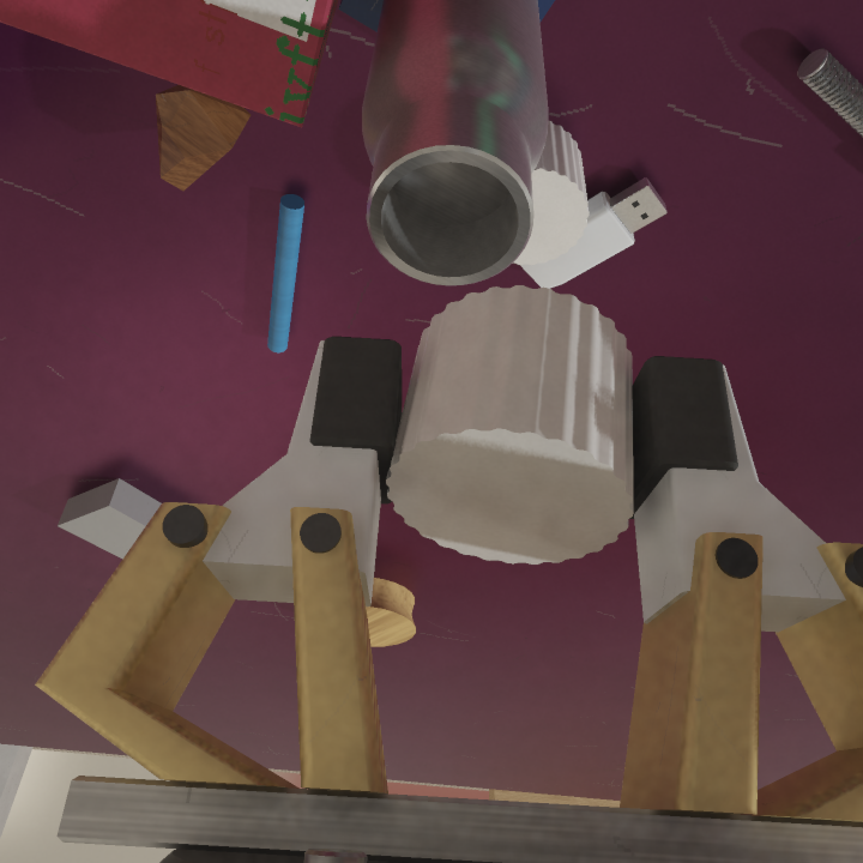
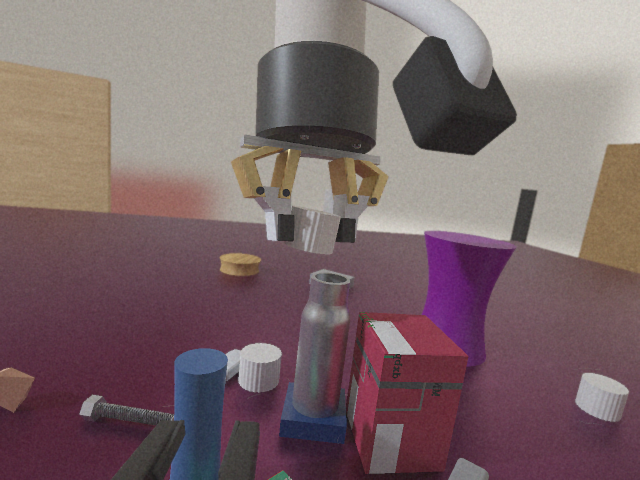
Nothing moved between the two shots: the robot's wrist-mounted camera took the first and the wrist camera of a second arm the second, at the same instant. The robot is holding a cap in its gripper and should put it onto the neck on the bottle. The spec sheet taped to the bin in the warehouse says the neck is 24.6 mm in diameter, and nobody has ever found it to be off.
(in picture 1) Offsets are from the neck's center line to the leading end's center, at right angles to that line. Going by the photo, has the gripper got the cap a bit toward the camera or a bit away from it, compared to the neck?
A bit away from the camera, 13.3 mm.
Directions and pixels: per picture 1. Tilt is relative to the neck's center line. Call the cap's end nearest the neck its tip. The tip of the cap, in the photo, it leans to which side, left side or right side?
right
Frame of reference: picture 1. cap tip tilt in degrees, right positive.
7
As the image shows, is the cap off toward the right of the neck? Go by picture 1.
Yes
